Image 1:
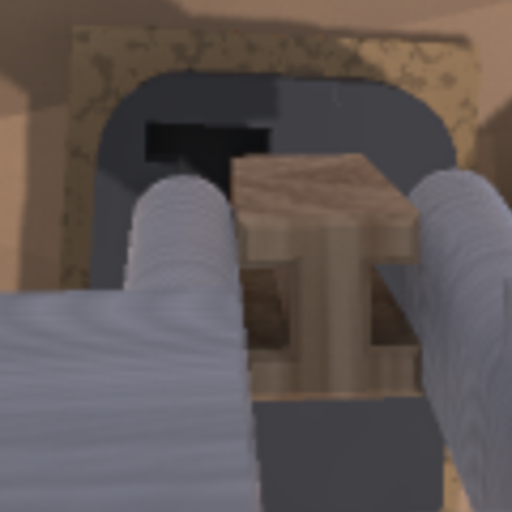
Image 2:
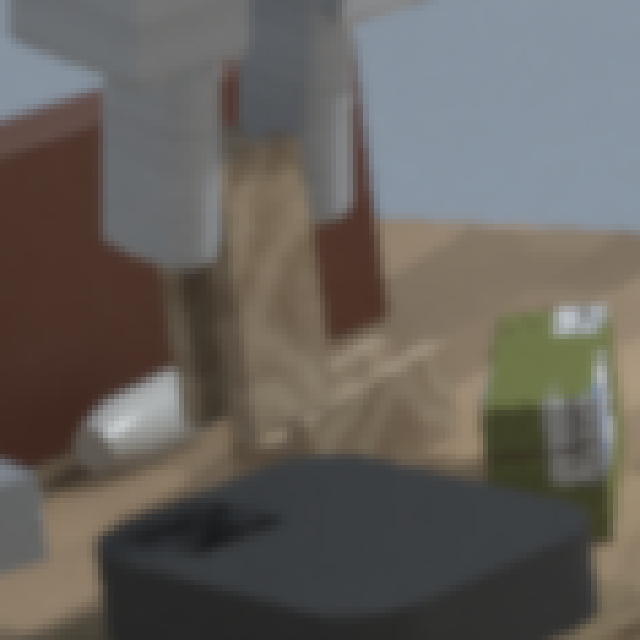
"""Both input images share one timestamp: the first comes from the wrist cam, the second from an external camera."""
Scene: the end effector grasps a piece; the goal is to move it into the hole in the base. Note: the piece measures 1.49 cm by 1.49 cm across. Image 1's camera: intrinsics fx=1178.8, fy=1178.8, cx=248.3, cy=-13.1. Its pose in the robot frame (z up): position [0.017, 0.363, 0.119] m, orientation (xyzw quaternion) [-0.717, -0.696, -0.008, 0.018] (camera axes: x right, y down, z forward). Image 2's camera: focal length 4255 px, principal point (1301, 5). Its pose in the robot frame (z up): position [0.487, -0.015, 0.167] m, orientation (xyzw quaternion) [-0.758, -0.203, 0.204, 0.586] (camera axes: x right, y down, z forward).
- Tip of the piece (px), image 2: (259, 416)
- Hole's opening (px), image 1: (205, 188)
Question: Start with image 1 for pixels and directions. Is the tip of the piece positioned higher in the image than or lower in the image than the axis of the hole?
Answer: Lower
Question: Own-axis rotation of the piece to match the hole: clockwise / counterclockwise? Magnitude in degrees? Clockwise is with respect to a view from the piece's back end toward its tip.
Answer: Clockwise, 4°
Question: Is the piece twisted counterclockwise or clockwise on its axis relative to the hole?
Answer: Counterclockwise
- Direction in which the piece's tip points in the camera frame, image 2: [0.08, 0.97, 0.24]
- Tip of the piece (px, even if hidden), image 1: (298, 220)
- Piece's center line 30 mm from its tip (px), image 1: (320, 281)
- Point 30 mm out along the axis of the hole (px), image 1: (206, 234)
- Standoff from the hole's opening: 13.4 mm
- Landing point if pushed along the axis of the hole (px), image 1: (289, 200)
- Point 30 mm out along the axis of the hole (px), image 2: (177, 322)
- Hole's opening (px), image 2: (206, 529)
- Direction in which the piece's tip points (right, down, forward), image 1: [-0.02, 0.02, 1.00]
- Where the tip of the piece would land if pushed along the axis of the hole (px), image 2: (272, 506)
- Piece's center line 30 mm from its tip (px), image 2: (230, 210)
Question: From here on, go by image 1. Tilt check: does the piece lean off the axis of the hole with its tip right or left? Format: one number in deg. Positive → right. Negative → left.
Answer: 1
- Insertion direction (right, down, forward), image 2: [0.07, 0.97, 0.23]
